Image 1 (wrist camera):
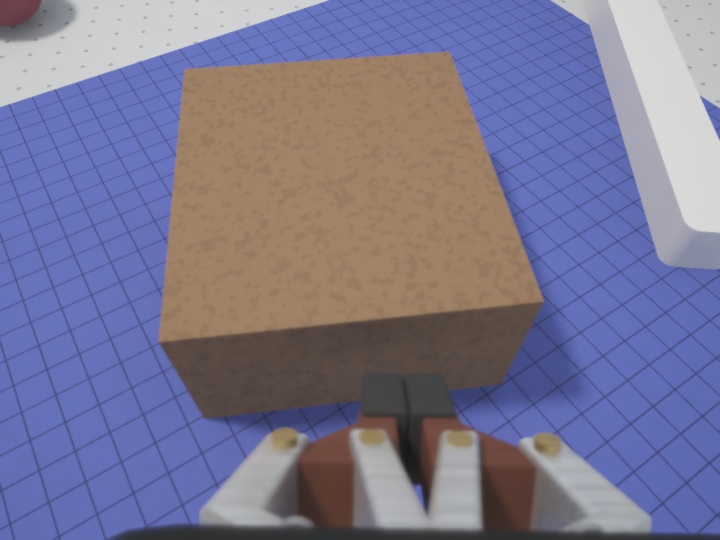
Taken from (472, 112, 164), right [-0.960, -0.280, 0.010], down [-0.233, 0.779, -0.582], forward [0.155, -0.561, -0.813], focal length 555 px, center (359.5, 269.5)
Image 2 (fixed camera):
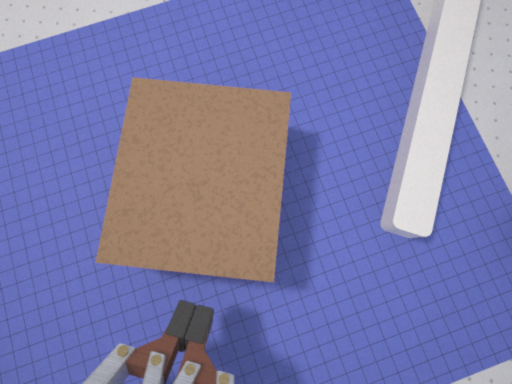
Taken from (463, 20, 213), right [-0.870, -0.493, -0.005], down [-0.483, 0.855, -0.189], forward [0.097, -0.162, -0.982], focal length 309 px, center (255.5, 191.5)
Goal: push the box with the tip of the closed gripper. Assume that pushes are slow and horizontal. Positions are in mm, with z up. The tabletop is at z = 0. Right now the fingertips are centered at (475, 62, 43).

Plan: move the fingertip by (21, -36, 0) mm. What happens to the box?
It slides along with almost no turn.

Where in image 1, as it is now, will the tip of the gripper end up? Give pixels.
(357, 261)

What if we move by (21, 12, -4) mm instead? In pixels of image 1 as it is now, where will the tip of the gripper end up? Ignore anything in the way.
(298, 432)

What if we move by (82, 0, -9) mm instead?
(98, 334)
